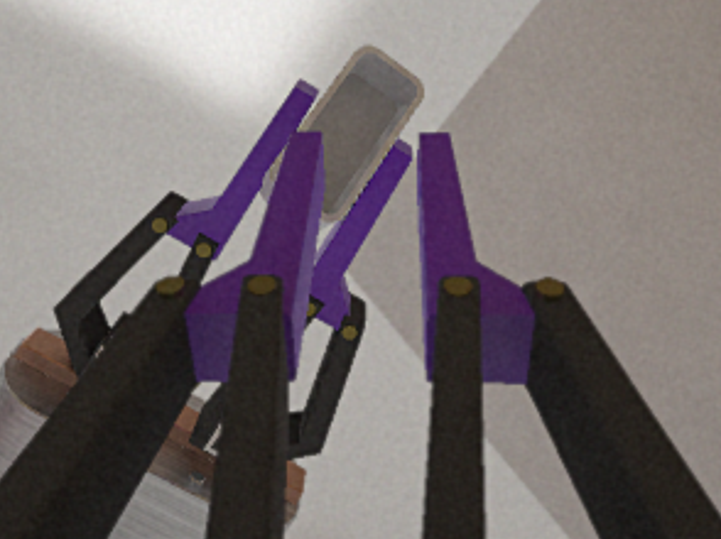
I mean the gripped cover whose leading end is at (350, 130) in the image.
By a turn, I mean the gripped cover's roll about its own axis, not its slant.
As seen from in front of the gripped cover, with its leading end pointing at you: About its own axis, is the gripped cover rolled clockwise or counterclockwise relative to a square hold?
Clockwise
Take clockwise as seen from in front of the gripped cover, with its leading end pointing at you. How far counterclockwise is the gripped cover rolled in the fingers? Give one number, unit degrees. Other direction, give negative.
-5
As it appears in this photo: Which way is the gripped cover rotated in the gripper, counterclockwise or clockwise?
Clockwise
